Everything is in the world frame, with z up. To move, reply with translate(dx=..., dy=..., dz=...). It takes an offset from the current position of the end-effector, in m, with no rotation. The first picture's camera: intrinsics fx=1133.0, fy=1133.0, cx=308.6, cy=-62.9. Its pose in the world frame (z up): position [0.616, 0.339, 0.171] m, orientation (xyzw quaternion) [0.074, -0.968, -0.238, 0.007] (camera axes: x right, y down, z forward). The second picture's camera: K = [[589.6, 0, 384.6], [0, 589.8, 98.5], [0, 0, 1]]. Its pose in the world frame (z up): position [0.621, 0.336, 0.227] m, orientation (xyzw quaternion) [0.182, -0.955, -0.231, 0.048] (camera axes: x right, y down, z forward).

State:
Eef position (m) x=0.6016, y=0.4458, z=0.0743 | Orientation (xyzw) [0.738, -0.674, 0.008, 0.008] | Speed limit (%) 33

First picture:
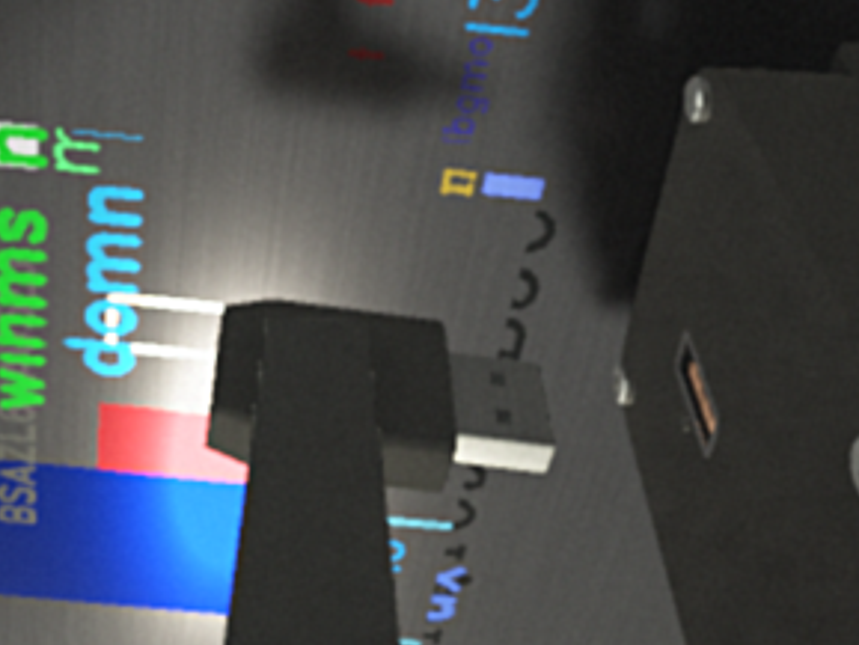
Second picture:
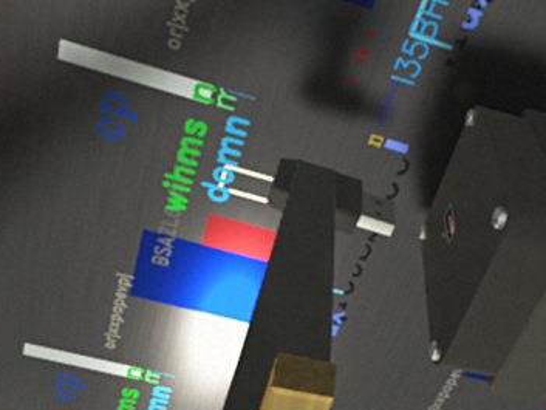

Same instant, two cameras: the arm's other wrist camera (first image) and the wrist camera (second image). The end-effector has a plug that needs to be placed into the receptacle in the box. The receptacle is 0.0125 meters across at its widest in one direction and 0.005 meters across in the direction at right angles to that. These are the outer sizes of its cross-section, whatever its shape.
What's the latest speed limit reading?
33%
